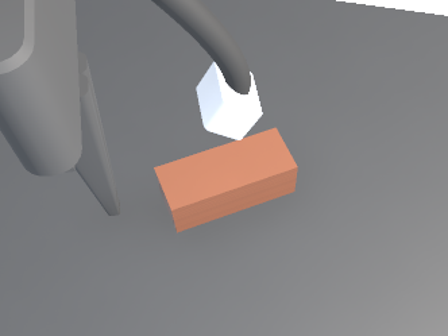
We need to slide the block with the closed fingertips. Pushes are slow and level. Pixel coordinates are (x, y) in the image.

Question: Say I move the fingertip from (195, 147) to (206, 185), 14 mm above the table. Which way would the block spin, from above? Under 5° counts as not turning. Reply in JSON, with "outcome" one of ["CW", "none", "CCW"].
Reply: {"outcome": "CCW"}

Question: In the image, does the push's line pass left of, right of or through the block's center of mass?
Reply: Left of it

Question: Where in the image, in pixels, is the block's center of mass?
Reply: (226, 180)

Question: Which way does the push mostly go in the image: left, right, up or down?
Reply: down
